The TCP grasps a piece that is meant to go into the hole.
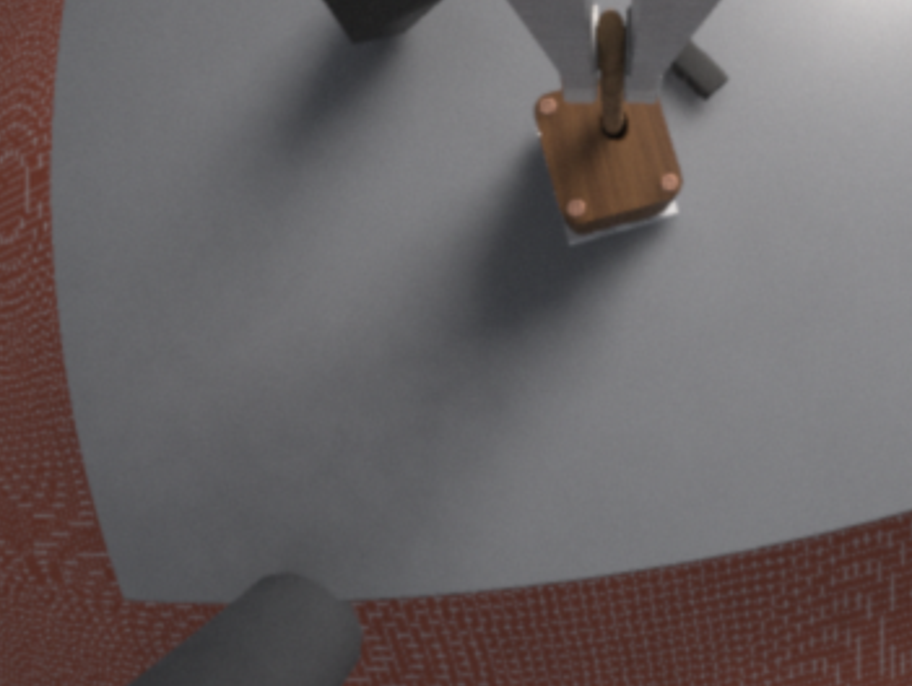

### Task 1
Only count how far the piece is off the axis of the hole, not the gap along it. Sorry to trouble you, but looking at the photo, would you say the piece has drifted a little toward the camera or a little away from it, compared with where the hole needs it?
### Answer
away

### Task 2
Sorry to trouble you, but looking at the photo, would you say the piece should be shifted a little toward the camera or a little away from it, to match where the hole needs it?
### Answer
toward

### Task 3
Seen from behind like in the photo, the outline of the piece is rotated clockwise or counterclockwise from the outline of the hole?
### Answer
clockwise

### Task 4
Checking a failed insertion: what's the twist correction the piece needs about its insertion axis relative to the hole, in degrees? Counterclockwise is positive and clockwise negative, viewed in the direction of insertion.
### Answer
17°

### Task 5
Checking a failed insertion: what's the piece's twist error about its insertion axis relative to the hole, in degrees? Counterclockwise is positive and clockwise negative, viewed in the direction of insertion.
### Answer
-17°
